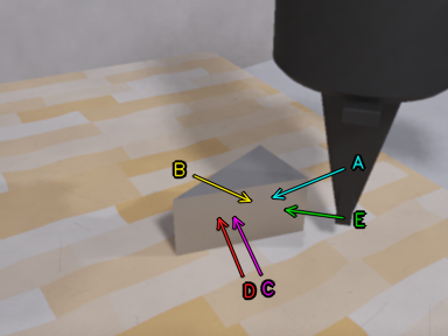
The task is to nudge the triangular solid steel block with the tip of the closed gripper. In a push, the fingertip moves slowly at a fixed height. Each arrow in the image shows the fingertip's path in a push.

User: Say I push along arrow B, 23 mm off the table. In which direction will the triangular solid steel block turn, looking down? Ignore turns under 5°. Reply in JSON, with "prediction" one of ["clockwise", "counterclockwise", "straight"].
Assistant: {"prediction": "counterclockwise"}
